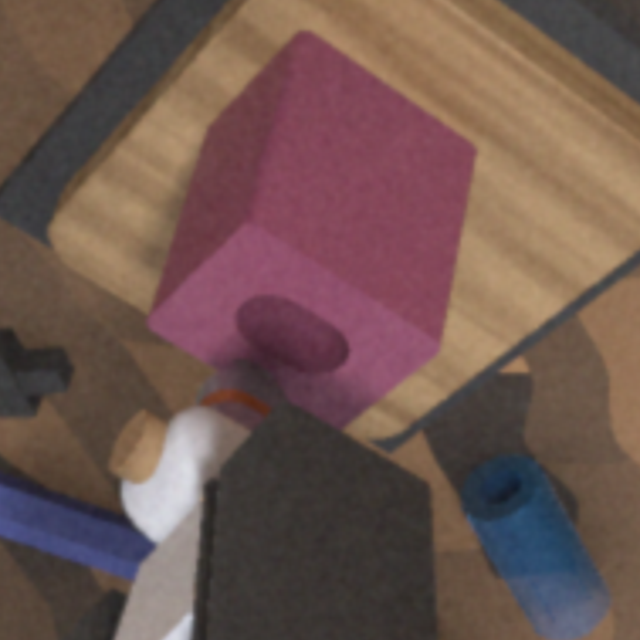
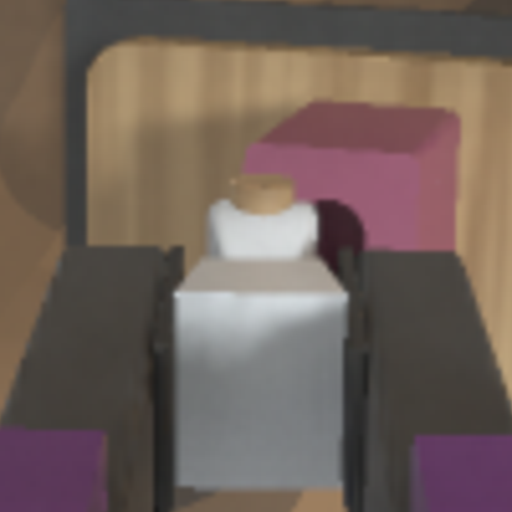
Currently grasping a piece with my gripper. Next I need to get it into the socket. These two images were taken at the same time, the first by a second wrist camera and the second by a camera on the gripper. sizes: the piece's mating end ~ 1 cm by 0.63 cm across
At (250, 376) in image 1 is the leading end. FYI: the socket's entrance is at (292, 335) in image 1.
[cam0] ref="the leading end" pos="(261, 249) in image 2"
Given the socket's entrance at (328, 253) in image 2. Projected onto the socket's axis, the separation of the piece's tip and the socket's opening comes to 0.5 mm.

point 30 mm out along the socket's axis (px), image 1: (227, 596)
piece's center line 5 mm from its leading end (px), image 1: (248, 408)
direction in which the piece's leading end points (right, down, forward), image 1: [0.00, -0.67, 0.74]
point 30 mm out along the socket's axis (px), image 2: (254, 335)
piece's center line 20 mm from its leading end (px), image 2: (260, 307)
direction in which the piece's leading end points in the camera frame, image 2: [-0.10, -0.29, 0.95]
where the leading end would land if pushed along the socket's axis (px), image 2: (263, 248)
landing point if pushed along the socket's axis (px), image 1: (251, 371)
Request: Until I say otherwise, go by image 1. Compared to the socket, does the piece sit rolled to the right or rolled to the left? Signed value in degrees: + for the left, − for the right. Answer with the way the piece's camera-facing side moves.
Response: 0
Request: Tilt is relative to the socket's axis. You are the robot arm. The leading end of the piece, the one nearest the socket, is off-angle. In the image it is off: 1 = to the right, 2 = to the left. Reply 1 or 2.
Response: 2
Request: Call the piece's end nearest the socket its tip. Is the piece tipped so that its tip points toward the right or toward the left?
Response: Its tip points toward the left.
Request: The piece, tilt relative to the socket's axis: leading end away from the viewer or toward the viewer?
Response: away
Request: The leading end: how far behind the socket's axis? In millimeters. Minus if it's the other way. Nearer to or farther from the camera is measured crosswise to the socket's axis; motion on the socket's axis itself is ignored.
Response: 6.3
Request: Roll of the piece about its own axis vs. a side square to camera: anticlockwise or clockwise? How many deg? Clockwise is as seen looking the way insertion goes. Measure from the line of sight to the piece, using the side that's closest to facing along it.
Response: 32° clockwise
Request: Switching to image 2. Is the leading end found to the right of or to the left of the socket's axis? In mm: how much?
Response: 6.9 mm left
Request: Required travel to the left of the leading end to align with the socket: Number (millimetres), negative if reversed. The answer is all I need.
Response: -6.9
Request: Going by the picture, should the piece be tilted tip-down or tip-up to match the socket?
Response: tip-down
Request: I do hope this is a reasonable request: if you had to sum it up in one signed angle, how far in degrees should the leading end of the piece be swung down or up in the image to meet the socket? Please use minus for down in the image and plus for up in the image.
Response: -2°
